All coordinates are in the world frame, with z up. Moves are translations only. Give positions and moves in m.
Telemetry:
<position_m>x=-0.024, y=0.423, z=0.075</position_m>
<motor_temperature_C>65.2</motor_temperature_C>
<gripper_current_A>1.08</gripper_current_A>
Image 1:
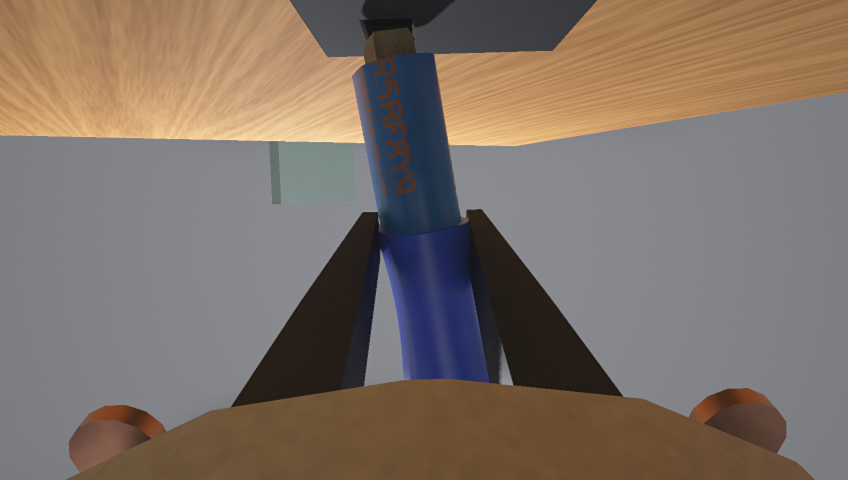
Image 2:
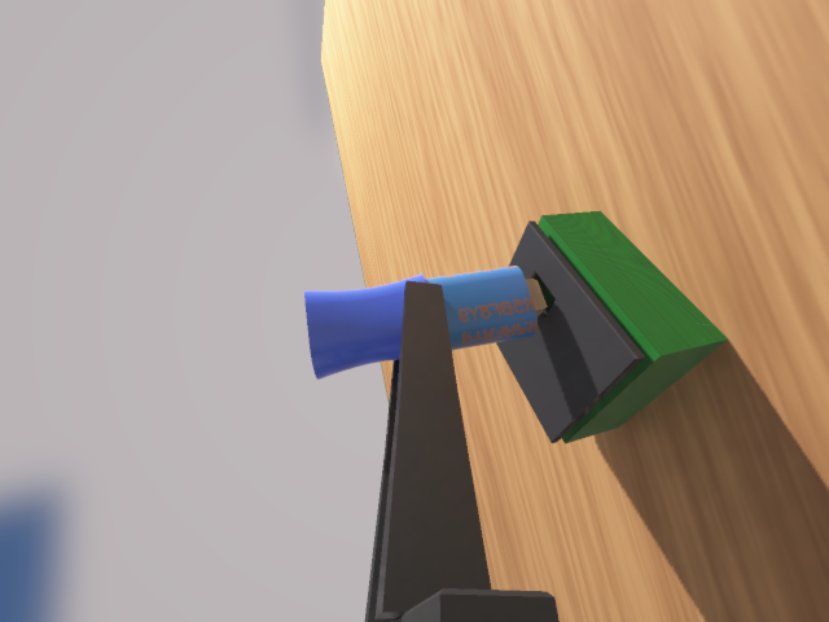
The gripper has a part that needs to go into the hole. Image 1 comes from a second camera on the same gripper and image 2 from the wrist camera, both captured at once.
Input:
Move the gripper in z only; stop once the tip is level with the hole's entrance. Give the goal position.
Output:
x=-0.024, y=0.423, z=0.074
